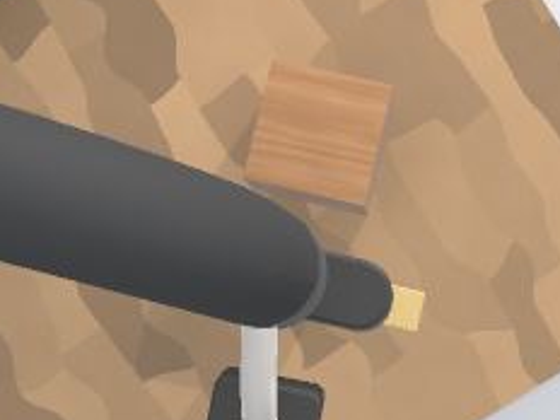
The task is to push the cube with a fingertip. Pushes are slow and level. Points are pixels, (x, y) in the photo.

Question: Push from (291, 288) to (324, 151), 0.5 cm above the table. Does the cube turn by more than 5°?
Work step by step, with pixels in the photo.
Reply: In the photo, it goes mostly up.
The center of mass is at (321, 139). Projected to the push's height, it's at (323, 145).
The push's line passes through the center of mass.
Pushing up, through the center of mass, slides it with almost no turn.
Answer: No
